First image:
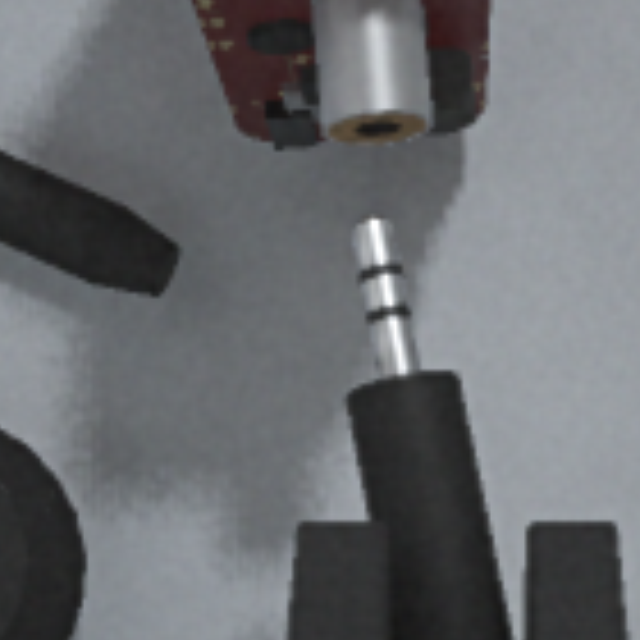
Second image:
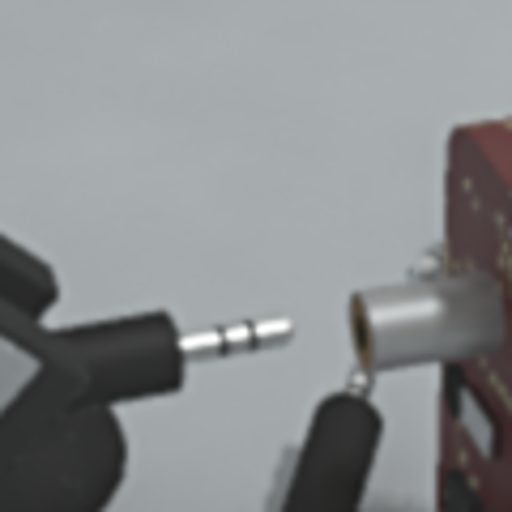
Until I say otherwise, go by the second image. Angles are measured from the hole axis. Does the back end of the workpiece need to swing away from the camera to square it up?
Yes

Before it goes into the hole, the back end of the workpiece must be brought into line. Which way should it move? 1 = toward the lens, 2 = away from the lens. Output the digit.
2

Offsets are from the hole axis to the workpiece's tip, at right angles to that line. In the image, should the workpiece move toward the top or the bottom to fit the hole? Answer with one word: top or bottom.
bottom

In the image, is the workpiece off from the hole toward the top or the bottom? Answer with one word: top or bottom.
top

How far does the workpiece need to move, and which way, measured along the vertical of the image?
1.6 mm toward the bottom
